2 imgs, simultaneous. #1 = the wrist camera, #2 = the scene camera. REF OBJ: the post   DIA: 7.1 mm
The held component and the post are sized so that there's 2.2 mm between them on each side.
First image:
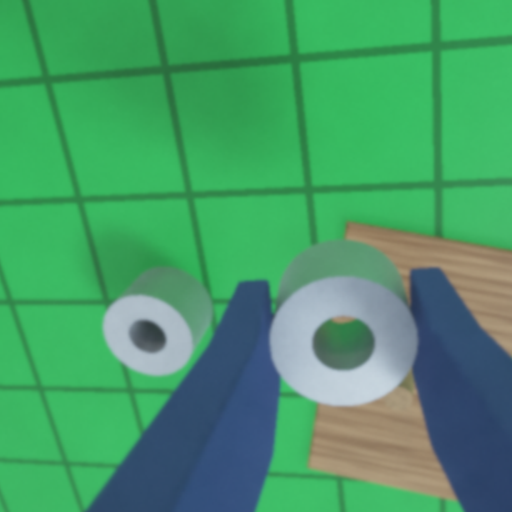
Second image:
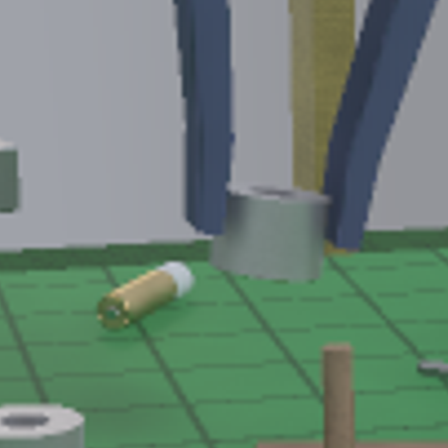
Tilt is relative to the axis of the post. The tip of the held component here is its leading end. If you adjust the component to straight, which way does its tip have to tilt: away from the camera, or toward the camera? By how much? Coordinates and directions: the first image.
Toward the camera, 4 degrees
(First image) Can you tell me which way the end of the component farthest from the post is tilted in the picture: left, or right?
Right
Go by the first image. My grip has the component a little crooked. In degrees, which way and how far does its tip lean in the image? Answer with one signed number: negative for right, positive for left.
8°
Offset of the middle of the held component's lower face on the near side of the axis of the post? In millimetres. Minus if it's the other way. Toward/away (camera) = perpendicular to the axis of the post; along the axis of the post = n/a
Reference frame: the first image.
32.1
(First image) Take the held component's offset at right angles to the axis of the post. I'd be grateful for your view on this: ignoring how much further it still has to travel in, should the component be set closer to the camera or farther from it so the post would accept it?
farther
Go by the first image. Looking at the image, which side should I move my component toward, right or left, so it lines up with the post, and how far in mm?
Right, 15.7 mm
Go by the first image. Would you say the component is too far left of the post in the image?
Yes
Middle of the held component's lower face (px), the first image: (341, 298)
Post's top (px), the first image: (398, 398)
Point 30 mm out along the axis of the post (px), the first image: (393, 494)
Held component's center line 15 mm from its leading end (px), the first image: (342, 333)
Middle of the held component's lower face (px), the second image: (265, 270)
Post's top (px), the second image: (337, 347)
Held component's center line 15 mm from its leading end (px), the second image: (272, 207)
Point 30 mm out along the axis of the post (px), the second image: (335, 217)
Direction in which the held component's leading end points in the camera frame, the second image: [-0.13, 0.95, 0.30]
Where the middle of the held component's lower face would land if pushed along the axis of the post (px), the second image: (266, 314)
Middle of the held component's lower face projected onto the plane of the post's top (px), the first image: (346, 275)
